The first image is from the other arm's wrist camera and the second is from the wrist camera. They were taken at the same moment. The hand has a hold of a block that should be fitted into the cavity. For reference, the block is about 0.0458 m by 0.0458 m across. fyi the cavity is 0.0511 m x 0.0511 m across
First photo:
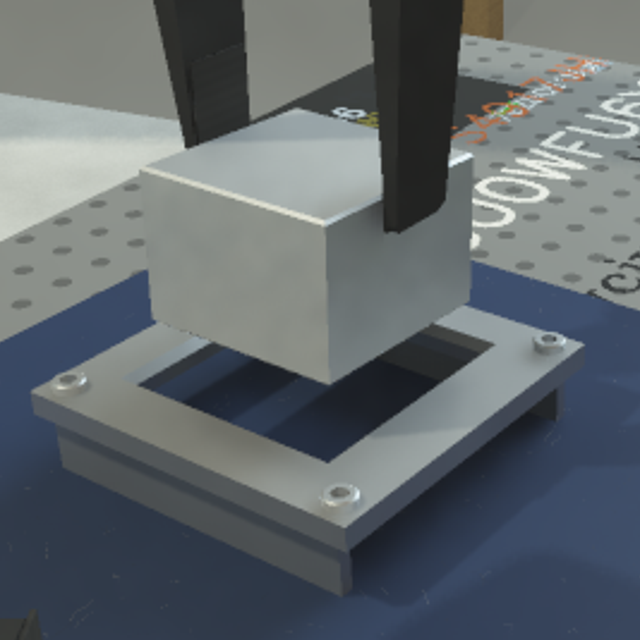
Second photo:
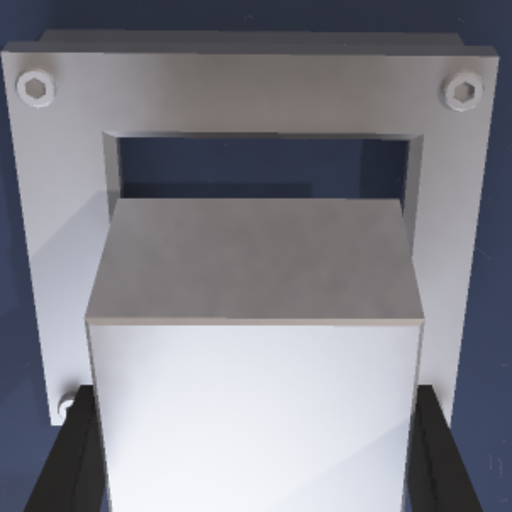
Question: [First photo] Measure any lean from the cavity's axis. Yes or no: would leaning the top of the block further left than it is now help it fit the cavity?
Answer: yes

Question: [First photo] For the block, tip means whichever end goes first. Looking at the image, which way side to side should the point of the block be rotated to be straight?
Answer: Right

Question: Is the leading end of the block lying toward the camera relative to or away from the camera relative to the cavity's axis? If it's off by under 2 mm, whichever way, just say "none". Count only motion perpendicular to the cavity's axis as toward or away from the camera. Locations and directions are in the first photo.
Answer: none

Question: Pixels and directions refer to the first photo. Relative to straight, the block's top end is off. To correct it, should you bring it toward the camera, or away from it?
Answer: toward

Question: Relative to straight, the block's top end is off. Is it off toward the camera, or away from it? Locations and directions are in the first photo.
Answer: away

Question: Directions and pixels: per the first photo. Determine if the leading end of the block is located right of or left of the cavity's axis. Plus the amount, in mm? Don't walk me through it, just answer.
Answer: 1.2 mm right

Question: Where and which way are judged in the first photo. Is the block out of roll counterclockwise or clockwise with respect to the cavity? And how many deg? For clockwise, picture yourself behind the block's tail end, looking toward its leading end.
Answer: 1 degree counterclockwise

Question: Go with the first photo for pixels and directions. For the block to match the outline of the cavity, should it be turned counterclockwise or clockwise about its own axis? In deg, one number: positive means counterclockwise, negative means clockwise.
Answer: -1
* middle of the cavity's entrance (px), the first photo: (311, 360)
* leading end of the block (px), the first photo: (314, 312)
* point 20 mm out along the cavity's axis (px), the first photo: (305, 274)
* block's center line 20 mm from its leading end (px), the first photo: (311, 221)
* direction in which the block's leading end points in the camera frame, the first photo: [-0.02, 0.88, 0.48]
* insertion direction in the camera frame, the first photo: [0.01, 0.86, 0.50]
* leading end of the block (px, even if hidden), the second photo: (259, 308)
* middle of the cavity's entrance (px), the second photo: (262, 269)
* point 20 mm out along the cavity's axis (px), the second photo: (261, 332)
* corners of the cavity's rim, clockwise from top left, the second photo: (114, 141), (411, 144), (390, 379), (132, 377)
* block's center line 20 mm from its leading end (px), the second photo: (257, 385)
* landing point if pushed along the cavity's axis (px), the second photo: (260, 275)
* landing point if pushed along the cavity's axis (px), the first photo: (317, 358)
